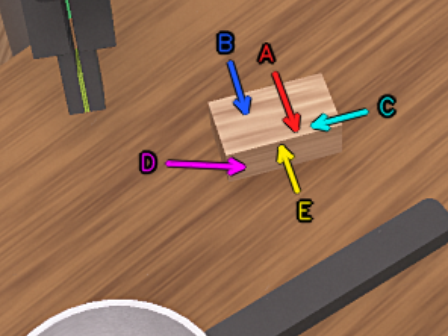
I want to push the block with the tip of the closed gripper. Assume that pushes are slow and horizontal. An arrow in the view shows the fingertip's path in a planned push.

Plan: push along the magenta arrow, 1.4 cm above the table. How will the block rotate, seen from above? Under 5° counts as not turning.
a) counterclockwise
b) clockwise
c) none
a
